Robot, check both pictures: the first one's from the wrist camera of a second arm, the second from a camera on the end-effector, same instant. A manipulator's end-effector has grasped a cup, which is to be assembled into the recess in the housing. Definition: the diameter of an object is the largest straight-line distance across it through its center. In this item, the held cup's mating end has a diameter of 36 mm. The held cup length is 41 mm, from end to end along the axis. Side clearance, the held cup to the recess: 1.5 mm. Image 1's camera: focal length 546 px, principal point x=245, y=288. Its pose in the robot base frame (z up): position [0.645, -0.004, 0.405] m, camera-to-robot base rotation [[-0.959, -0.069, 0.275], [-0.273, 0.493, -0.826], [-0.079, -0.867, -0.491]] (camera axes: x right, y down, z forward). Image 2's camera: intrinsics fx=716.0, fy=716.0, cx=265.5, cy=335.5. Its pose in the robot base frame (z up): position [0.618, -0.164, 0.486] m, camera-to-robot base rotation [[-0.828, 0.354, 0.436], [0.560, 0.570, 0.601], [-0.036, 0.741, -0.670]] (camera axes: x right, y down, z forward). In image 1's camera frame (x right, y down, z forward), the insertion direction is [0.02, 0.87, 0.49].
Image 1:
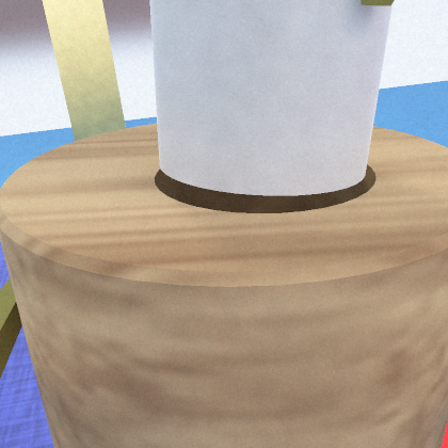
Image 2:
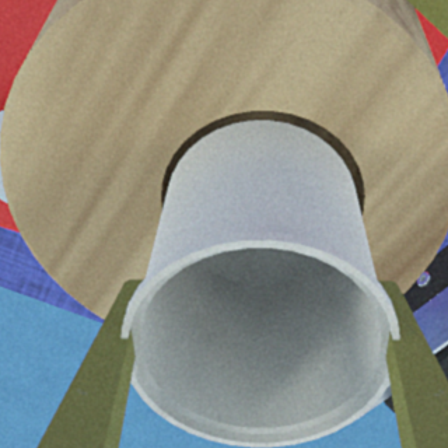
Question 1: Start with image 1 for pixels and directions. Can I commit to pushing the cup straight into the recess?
Not yet. Swing the cup's rear end 3° to the left and 3° nearer to the camera, pivoting on its leading end. Then slide it straight in.
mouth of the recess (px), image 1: x=264, y=172
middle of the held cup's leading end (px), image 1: x=262, y=165
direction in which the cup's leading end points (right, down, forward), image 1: [-0.04, 0.89, 0.45]
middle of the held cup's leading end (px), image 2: x=261, y=210
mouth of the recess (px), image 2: x=263, y=204
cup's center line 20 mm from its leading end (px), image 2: x=261, y=272
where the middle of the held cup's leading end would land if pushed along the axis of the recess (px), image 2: x=261, y=206
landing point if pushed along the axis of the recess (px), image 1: x=262, y=172
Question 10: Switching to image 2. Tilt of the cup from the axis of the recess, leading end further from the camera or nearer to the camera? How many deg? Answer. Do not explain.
4° further
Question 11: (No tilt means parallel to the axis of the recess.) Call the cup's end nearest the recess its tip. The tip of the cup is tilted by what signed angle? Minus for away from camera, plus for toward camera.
-4°
